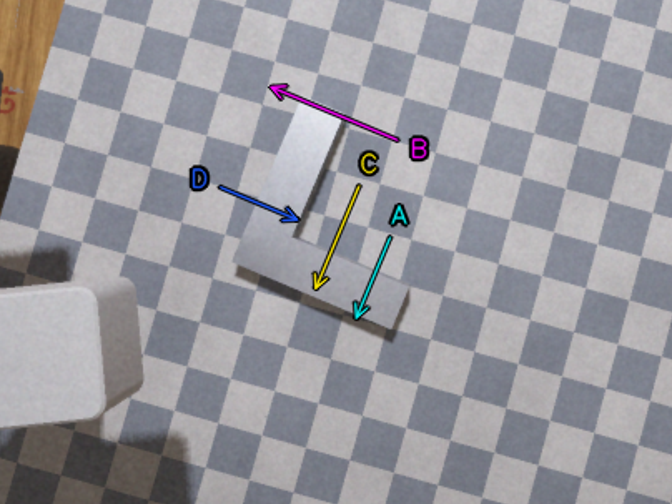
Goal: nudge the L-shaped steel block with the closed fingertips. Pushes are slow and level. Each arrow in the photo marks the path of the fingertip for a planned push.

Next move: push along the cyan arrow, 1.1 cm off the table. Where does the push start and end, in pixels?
From [390, 237] to [356, 317]

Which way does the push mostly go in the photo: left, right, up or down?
down

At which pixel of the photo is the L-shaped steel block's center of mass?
[311, 226]

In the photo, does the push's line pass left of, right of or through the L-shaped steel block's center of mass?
Right of it

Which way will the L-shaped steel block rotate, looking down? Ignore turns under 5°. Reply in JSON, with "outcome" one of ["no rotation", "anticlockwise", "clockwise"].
{"outcome": "clockwise"}
